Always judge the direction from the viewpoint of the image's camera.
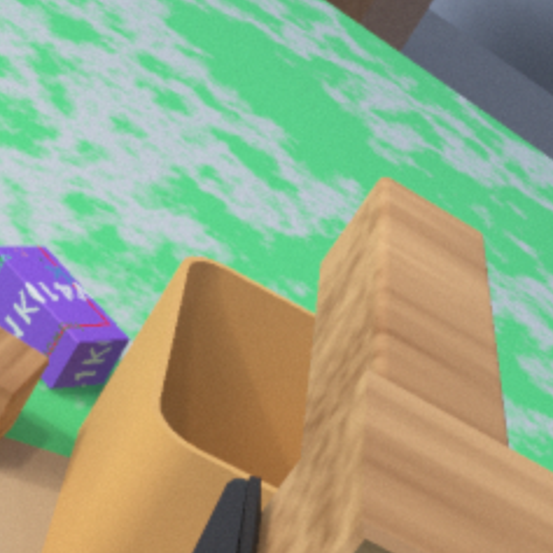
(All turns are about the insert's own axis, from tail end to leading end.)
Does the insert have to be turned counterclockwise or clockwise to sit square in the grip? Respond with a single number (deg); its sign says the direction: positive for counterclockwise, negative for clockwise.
+31
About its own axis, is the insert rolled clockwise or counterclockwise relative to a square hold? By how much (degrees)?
Clockwise, 31°
